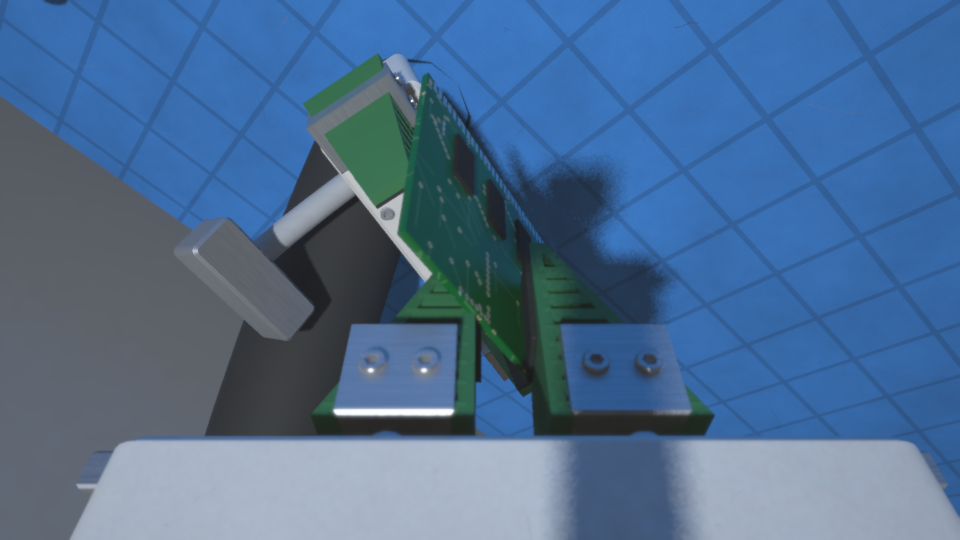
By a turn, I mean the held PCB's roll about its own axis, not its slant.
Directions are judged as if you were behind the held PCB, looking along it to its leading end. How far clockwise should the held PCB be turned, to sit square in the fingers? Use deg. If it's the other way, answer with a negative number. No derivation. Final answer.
31
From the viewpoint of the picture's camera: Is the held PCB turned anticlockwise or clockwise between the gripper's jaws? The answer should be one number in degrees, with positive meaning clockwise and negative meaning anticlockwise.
-31
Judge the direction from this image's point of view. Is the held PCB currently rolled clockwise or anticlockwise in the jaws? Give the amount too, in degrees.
31° anticlockwise
